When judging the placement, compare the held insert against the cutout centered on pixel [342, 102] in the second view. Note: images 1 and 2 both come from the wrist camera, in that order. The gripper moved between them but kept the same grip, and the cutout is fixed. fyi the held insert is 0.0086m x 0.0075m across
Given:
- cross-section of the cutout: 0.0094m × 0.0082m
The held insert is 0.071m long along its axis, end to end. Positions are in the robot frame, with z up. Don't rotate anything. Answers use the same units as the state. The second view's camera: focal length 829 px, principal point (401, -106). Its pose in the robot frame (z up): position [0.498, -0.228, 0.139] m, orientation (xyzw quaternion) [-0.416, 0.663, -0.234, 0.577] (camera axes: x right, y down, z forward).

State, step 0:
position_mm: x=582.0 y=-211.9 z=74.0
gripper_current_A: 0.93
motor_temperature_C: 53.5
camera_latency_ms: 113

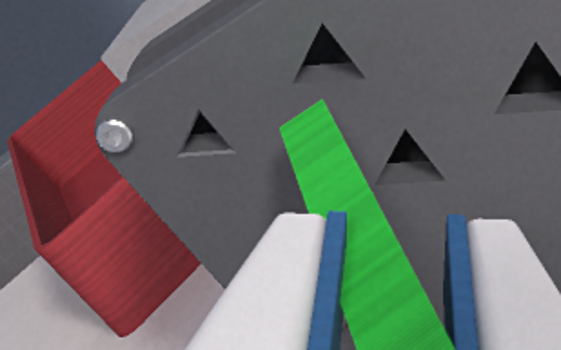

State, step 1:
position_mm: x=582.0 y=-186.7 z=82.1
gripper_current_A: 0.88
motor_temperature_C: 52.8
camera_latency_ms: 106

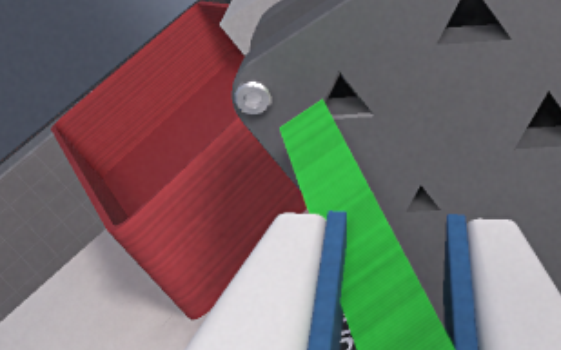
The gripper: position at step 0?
x=582.0 y=-211.9 z=74.0
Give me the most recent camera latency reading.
106 ms
